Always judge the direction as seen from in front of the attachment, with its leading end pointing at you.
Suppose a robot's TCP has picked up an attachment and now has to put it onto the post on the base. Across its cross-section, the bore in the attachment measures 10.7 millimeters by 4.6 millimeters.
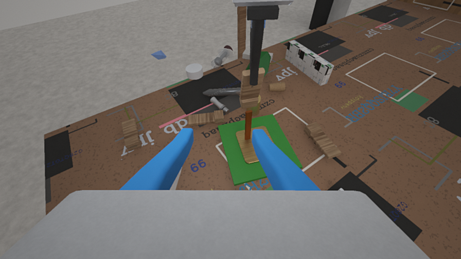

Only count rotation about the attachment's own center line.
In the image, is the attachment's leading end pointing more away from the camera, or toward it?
Away
